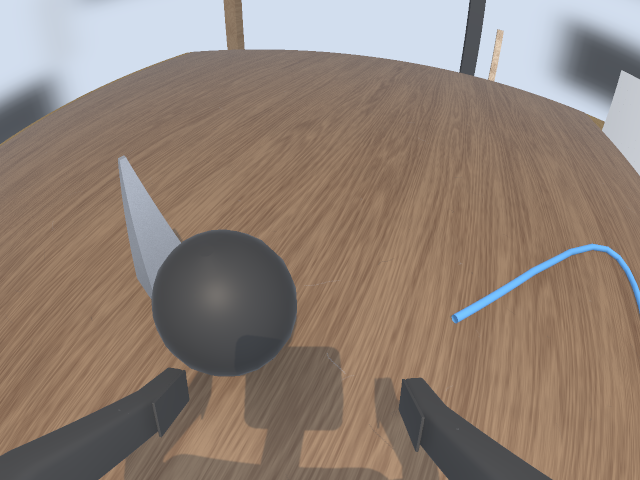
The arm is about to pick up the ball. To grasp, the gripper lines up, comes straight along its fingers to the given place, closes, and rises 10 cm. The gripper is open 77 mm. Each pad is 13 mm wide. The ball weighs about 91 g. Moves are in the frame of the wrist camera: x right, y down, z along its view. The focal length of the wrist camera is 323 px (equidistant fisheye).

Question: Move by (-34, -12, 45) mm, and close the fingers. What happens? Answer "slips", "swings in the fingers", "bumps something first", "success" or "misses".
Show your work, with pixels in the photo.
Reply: Open fingertips: (159, 319) and (307, 329)
Their height above the table: 17 mm
Way in: clear.
The fingers overlap it by 41 mm from their tips.
Width at the pads: 63 mm
Once gripped, the pads press on it about 15° from head-on.
Weight: about 91 g
Center of mass: (224, 303)
The pads can hold that.
Answer: success
